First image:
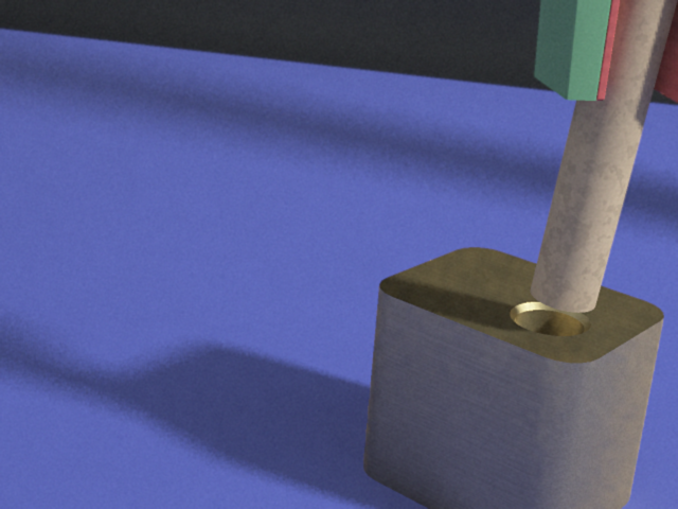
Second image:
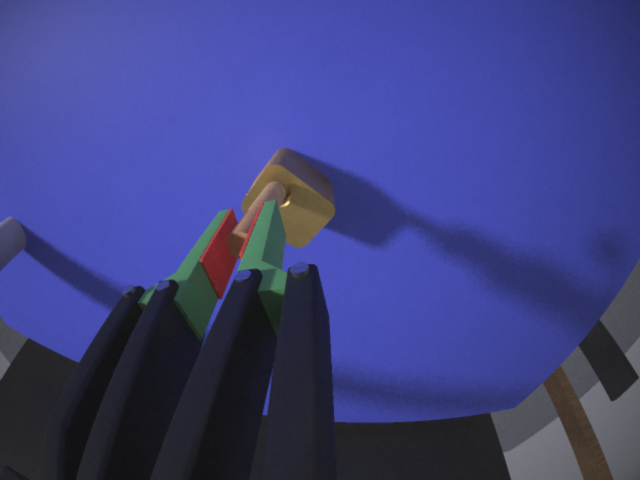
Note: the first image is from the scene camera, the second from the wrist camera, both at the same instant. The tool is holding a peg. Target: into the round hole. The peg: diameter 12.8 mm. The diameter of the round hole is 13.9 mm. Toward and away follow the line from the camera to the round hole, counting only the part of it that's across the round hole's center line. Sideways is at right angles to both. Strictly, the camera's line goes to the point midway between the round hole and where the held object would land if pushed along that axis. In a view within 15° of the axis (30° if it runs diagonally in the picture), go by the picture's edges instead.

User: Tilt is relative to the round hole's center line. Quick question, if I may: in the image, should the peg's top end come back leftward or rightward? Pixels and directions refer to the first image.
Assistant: It should come back 5° leftward.
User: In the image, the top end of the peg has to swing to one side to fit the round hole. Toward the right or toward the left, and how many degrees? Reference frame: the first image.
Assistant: Toward the left, 5°
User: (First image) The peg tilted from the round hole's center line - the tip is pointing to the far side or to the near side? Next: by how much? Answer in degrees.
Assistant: far side, 1°
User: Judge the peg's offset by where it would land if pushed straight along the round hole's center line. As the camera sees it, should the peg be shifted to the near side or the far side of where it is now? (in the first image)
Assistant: the far side
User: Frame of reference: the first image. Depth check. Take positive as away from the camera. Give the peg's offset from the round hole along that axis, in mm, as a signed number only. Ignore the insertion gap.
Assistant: -4.8
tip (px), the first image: (562, 297)
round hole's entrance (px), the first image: (550, 318)
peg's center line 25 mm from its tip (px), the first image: (593, 177)
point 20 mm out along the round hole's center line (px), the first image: (564, 225)
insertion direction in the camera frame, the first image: [-0.07, 0.93, 0.36]
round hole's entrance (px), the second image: (278, 195)
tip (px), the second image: (275, 191)
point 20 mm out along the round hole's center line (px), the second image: (274, 209)
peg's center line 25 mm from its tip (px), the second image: (264, 209)
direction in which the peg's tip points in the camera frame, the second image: [0.09, -0.50, 0.86]
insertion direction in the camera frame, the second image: [0.00, -0.52, 0.85]
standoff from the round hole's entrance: 6.9 mm
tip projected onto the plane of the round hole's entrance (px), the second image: (277, 187)
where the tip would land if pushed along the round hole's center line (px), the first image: (557, 329)
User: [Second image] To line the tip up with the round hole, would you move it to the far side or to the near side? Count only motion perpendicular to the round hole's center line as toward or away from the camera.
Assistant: far side
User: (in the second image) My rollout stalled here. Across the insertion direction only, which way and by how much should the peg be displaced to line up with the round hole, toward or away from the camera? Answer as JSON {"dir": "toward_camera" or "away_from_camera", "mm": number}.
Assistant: {"dir": "away_from_camera", "mm": 4.4}
